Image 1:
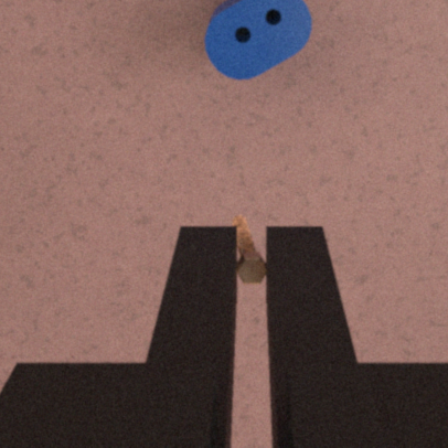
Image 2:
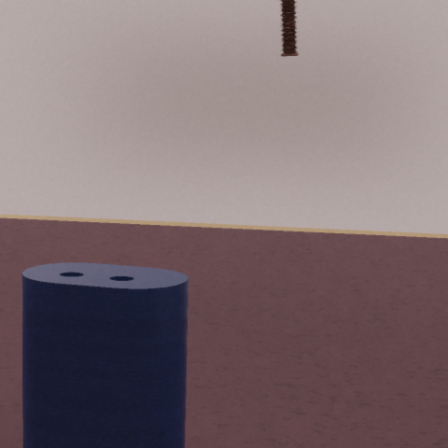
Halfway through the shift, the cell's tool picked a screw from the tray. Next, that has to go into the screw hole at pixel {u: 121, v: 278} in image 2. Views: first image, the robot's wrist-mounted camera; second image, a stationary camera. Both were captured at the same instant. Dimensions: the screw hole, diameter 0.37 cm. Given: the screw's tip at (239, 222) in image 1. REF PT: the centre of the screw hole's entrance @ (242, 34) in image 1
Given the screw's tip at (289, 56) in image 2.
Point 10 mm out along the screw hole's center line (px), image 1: (243, 39)
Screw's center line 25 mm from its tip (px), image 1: (252, 269)
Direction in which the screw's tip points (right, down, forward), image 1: [-0.10, -0.19, 0.98]
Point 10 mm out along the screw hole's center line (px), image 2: (122, 212)
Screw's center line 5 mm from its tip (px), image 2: (288, 23)
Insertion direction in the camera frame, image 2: [-0.02, 0.97, 0.23]
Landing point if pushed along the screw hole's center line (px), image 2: (282, 255)
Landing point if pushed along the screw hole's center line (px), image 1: (237, 177)

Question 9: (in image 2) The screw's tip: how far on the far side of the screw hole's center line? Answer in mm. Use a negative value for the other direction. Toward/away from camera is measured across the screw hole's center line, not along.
22.6

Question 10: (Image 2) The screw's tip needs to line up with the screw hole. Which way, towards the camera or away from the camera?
Towards

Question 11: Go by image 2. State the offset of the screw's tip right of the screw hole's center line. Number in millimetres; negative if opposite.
25.0

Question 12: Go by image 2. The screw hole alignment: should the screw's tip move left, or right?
Left

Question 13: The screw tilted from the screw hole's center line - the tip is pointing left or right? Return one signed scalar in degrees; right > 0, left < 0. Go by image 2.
3.5

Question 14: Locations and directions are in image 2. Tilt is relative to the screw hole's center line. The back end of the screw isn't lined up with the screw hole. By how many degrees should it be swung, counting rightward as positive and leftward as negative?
+3.5°

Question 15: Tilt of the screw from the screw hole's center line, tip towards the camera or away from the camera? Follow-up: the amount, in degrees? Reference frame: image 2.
Towards, 2.5°

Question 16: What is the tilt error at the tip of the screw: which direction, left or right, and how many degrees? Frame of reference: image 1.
Left, 4.3°
